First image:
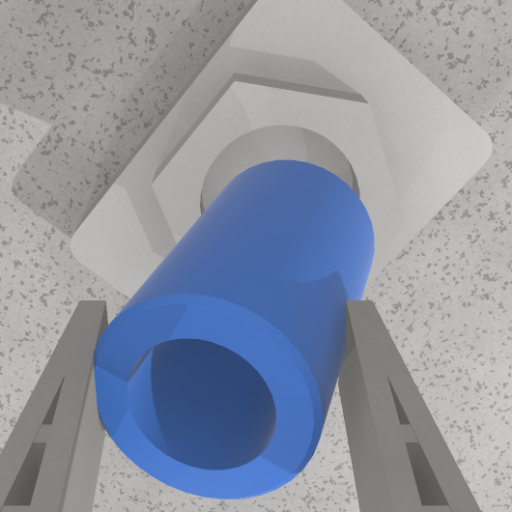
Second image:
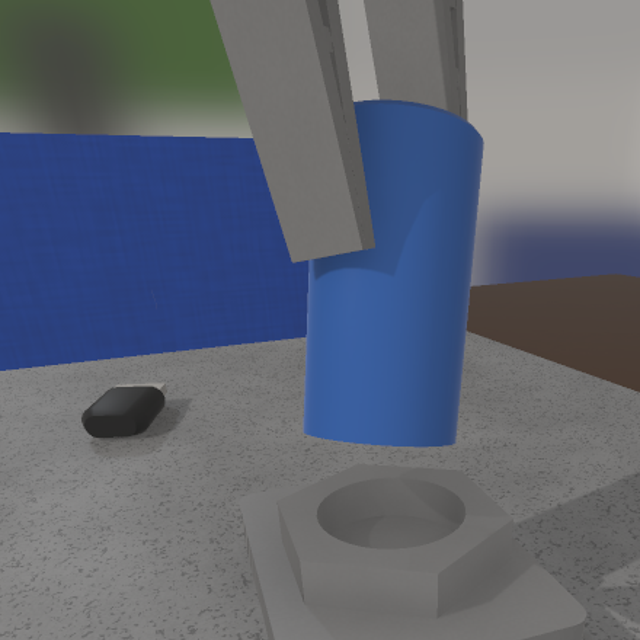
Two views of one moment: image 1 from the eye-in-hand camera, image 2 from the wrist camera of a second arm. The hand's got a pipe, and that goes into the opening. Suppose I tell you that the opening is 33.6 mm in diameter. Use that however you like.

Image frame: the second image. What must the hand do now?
Swing the pipe's back end 5° left and 15° toward the camera, pivoting on its tip. Move the pipe 2 mm right. Then slide it straight in.
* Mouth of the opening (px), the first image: x=279, y=205
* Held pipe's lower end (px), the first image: x=289, y=241
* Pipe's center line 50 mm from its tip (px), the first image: x=215, y=378
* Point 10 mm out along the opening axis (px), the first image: x=282, y=219
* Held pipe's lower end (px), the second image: x=380, y=436
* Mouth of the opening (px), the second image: x=391, y=509
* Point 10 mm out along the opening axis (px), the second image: x=390, y=469
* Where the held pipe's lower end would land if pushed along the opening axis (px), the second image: x=382, y=509
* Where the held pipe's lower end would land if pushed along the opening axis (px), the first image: x=283, y=213
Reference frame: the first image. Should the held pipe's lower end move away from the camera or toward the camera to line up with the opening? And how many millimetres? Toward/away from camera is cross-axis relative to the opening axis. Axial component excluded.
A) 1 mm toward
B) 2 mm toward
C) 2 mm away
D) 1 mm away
B
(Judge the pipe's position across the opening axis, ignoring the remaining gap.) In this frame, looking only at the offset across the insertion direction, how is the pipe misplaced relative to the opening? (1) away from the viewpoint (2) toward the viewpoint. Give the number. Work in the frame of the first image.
1
